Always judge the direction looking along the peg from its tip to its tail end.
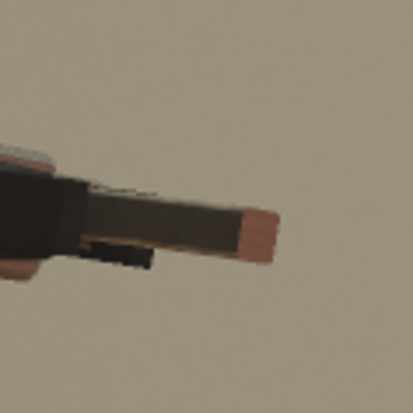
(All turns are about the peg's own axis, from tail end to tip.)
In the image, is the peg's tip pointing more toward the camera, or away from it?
toward
